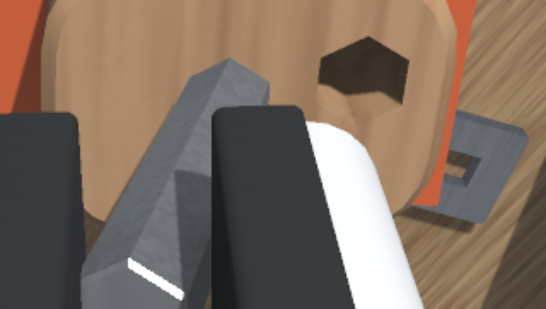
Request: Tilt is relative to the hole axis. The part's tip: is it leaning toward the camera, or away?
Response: away
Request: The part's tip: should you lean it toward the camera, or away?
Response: toward
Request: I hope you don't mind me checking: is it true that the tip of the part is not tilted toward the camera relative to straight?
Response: Yes
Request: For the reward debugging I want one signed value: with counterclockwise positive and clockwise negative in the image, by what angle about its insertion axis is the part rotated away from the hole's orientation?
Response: 4°
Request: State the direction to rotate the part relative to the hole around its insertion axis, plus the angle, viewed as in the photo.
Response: clockwise, 4°
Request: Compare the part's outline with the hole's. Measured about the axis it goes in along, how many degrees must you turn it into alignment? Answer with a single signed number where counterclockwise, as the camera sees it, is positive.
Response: -4 degrees
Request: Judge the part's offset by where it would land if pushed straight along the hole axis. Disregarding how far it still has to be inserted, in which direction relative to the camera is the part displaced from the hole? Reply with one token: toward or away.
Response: toward
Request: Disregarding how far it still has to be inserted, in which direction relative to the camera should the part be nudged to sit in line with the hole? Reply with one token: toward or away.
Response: away
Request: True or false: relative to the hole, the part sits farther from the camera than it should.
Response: False
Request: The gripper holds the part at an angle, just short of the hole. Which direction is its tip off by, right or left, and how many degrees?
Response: Right, 11 degrees
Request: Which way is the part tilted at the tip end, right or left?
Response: Right
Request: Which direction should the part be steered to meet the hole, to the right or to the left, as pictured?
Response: It should be steered to the right.
